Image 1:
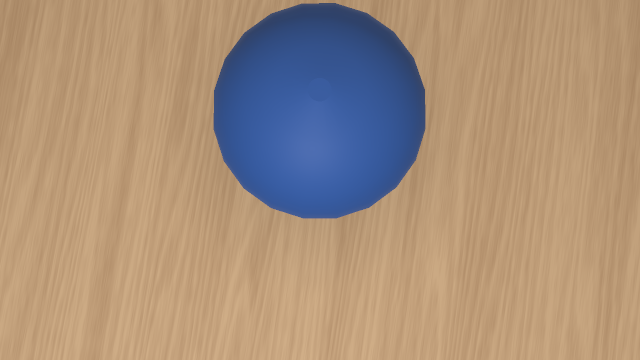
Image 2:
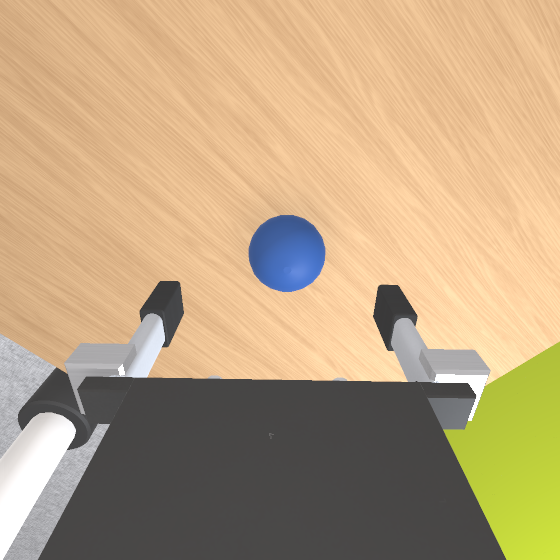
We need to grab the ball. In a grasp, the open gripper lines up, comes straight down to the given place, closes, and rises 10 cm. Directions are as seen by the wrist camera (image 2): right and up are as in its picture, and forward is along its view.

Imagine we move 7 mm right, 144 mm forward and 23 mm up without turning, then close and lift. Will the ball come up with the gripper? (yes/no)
no
